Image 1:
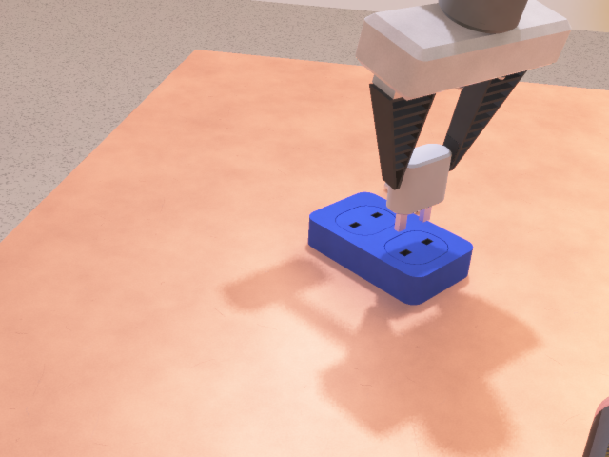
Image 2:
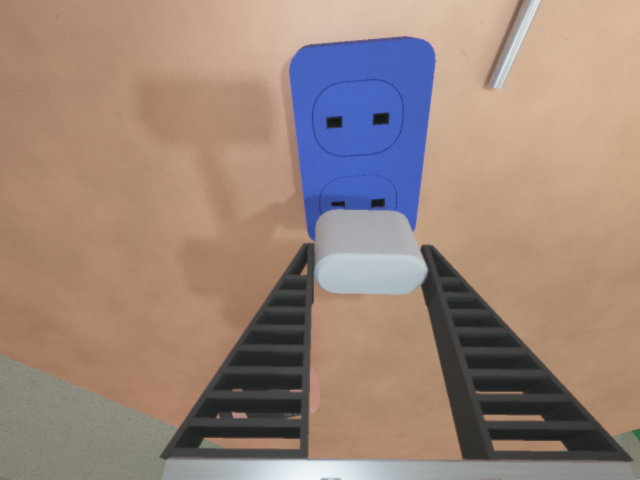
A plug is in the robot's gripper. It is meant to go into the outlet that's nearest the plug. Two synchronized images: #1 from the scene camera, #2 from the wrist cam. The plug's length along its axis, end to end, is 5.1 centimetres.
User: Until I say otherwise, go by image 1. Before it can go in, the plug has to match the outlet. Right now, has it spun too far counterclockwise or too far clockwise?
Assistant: clockwise
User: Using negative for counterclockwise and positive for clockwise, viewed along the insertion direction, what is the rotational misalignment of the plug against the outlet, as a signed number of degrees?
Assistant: +5.3°
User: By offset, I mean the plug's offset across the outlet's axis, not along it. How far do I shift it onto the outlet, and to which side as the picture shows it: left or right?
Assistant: 4.7 mm to the right
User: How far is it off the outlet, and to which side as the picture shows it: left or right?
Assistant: 4.7 mm to the left
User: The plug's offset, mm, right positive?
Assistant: -4.7 mm
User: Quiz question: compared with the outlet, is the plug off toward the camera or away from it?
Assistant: Away from it
